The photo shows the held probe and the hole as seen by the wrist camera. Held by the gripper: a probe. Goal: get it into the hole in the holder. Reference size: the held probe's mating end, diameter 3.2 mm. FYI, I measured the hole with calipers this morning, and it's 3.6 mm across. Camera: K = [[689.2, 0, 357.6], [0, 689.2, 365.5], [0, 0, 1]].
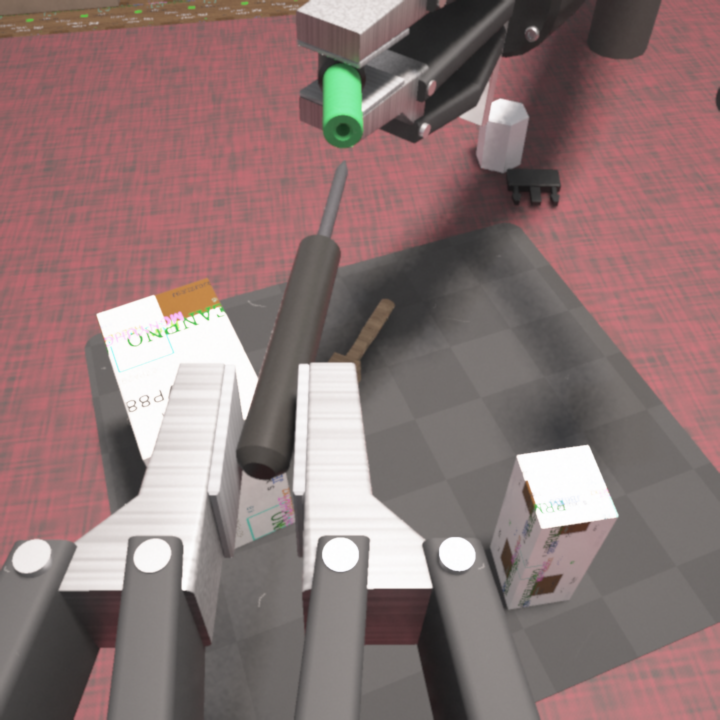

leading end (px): [344, 160]
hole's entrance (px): [343, 131]
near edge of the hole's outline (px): [342, 125]
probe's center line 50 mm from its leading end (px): [306, 299]
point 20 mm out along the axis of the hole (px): [344, 180]
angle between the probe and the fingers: 10 degrees
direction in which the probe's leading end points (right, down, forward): [0.14, -0.76, 0.64]
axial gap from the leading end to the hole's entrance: 6.5 mm
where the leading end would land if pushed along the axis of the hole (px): [344, 145]

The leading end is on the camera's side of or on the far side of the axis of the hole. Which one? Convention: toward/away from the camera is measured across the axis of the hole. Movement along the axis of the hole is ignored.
far side

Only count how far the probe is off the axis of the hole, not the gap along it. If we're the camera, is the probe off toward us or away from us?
away from us

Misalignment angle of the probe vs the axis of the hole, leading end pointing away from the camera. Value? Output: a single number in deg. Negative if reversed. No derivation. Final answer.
1

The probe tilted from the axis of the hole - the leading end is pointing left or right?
right
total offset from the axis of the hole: 4.0 mm
